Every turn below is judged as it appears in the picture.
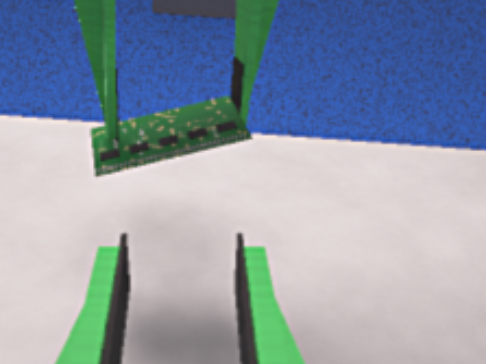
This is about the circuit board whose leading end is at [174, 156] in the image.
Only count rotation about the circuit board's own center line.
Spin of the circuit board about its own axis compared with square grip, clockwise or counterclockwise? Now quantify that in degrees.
Counterclockwise, 13.0°
